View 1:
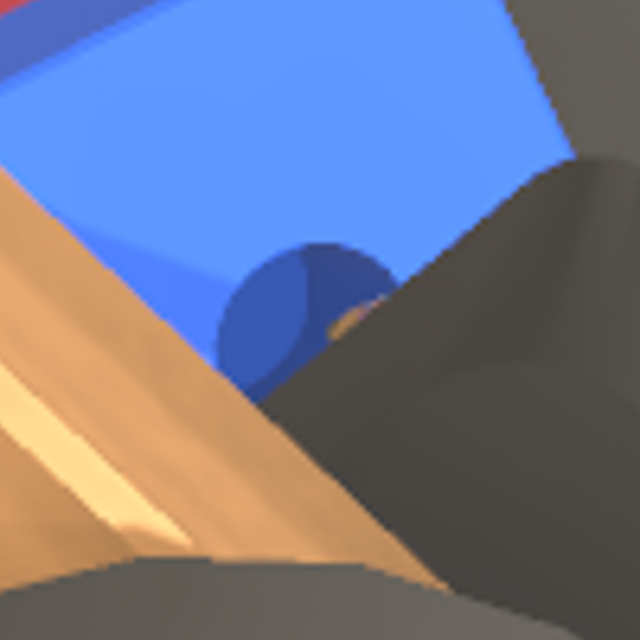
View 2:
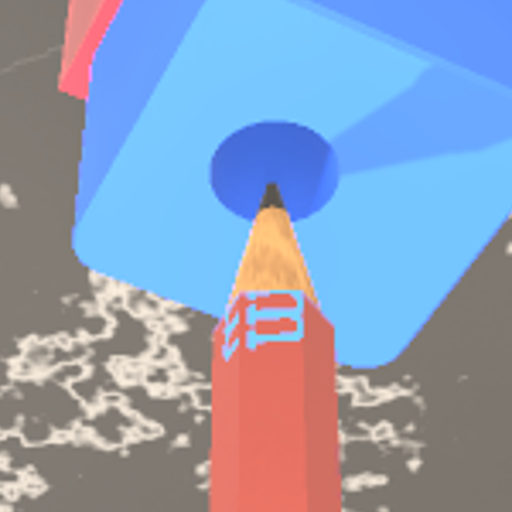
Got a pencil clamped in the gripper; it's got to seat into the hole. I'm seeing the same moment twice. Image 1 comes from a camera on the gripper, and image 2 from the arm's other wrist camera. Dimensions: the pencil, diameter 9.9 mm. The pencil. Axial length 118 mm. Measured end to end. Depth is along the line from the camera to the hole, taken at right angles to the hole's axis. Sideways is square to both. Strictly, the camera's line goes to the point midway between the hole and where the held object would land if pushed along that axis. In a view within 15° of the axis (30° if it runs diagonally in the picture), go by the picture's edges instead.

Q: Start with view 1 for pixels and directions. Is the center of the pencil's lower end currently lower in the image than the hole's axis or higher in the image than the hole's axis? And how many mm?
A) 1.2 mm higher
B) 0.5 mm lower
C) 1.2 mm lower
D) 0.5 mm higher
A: A

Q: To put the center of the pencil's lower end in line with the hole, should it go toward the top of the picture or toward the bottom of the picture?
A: Down

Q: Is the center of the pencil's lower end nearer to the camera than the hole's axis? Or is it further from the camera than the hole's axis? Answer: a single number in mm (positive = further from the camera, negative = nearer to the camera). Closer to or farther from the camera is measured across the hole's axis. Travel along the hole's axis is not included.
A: 0.4

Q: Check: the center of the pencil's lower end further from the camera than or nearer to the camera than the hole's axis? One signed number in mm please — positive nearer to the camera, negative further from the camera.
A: -0.4
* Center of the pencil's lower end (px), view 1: (334, 331)
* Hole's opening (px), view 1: (316, 347)
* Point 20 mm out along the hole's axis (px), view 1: (425, 401)
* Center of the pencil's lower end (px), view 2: (272, 186)
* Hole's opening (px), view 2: (274, 173)
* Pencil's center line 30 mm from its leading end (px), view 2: (274, 445)
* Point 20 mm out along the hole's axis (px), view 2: (276, 329)
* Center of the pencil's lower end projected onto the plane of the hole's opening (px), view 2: (271, 185)
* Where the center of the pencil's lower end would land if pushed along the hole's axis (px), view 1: (333, 330)

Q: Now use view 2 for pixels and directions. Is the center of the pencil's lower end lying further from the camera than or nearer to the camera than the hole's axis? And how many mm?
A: Further, 1.3 mm

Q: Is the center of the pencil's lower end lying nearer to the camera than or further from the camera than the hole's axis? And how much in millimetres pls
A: Further, 1.3 mm
